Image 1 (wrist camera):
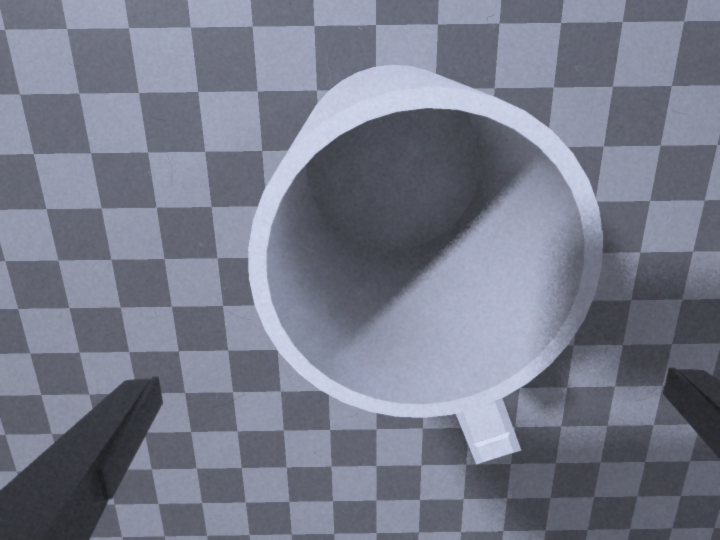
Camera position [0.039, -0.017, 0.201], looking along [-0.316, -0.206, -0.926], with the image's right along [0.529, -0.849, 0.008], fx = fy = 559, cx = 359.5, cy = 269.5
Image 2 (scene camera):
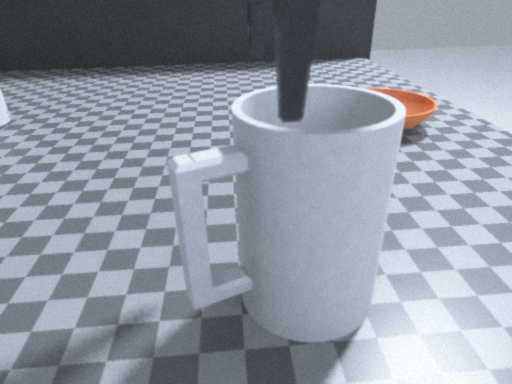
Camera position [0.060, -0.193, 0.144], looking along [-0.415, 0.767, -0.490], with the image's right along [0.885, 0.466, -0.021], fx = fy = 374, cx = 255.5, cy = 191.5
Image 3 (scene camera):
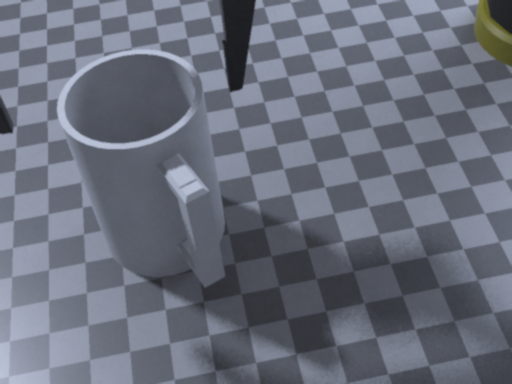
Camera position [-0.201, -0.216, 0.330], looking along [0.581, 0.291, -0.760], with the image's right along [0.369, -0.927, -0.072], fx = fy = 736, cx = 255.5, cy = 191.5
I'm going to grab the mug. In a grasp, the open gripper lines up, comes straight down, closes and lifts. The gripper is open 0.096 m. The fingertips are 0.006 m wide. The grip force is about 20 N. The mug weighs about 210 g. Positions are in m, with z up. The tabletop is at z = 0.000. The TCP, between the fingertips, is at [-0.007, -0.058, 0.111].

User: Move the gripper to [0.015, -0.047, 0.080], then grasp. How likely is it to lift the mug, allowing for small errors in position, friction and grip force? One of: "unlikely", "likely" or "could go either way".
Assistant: likely

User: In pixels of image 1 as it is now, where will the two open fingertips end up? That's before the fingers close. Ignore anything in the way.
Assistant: [199, 219] and [626, 212]

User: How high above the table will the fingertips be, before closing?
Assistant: 0.080 m
